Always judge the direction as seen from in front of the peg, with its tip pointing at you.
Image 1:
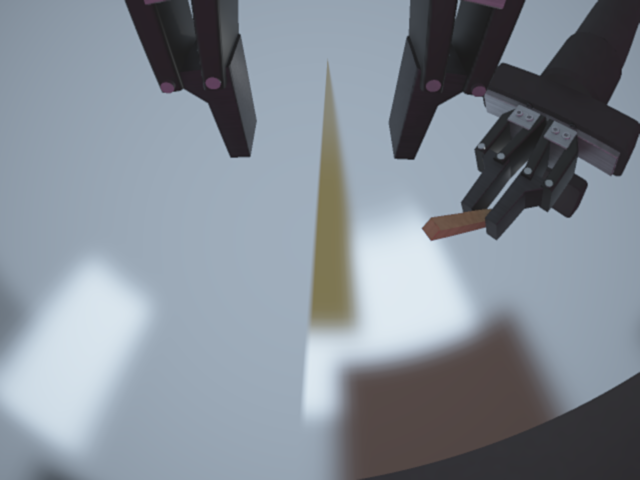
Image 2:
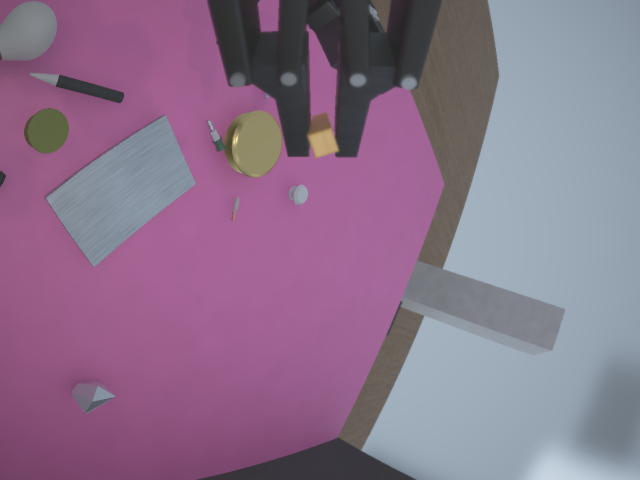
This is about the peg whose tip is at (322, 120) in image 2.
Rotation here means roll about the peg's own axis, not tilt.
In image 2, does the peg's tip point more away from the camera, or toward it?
away
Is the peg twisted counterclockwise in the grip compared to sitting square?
no
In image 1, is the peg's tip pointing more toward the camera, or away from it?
toward
